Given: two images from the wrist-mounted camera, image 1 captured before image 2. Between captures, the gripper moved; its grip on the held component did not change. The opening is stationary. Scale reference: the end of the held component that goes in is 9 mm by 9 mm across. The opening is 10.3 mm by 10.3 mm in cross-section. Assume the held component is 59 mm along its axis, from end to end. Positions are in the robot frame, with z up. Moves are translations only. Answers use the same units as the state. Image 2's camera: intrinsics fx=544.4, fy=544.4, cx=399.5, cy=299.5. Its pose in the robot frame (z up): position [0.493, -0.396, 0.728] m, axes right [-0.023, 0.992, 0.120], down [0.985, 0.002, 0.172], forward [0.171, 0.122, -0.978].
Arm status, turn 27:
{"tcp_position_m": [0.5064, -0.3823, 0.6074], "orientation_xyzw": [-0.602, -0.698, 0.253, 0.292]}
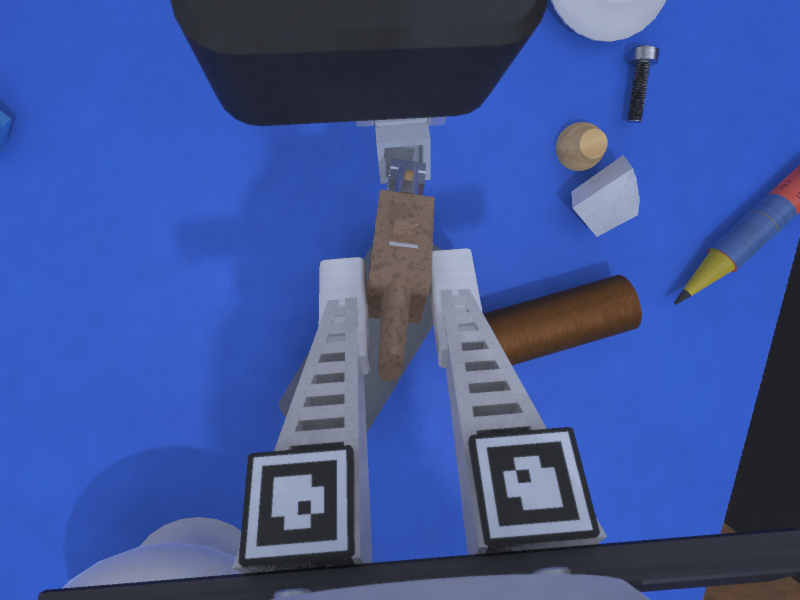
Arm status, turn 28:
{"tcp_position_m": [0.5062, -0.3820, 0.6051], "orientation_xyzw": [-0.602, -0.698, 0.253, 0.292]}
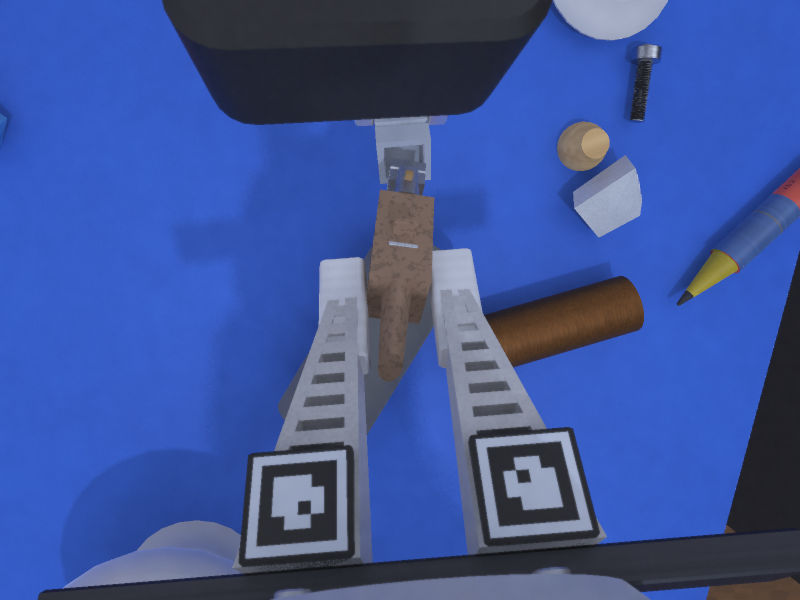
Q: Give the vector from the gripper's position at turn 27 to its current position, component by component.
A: [-0.0002, 0.0003, -0.0023]
